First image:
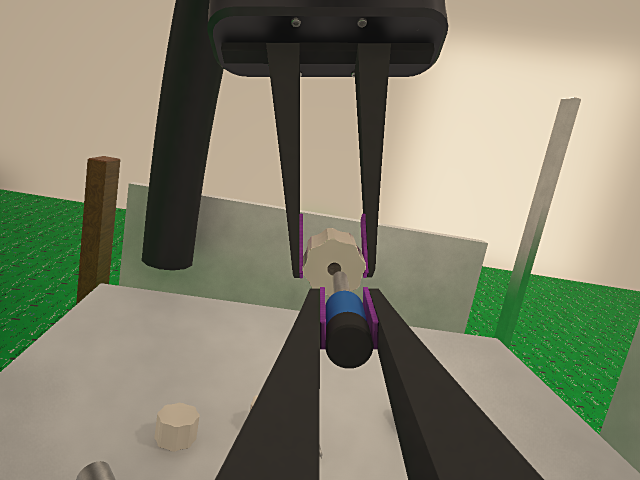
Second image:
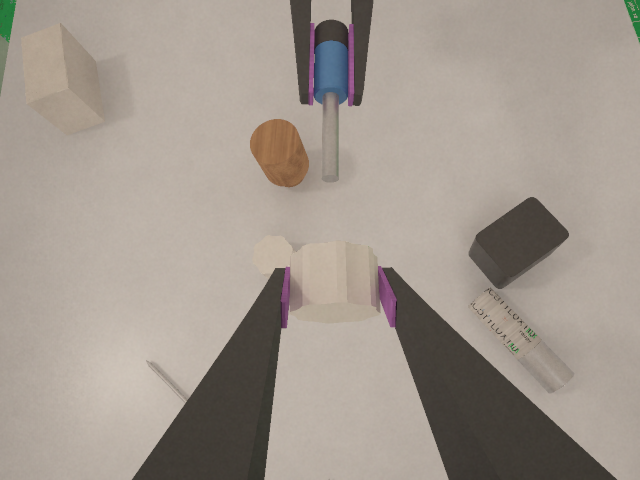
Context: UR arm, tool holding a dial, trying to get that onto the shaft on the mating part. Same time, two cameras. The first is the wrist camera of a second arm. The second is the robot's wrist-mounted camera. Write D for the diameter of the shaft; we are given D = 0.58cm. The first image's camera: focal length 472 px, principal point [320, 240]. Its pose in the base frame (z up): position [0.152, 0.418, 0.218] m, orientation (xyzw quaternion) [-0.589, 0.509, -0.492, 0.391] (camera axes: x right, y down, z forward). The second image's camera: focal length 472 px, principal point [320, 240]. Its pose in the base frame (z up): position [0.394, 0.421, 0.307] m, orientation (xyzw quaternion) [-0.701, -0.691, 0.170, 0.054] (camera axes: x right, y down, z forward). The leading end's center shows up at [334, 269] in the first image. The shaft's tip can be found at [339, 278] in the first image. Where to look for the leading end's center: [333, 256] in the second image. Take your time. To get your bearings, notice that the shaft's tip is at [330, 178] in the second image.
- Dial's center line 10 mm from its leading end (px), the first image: [333, 261]
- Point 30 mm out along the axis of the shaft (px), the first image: [337, 258]
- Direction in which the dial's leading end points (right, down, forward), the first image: [0.02, 0.28, -0.96]
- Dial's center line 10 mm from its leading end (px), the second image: [334, 286]
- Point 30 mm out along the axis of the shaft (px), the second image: [329, 266]
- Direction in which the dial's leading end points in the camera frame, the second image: [-0.01, -0.93, 0.37]
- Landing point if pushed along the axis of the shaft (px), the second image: [334, 183]
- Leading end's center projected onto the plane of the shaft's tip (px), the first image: [336, 287]
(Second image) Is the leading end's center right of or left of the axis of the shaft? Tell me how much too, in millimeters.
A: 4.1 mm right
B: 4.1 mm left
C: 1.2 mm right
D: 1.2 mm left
C
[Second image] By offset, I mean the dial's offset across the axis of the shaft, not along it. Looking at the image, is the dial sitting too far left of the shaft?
No
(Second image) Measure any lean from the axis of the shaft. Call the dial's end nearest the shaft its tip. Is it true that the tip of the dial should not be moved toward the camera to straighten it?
No
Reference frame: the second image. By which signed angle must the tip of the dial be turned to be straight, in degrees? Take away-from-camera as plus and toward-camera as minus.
-3.3°
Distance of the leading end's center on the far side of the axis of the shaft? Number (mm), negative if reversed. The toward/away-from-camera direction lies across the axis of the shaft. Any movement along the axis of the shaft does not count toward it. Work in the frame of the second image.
3.7
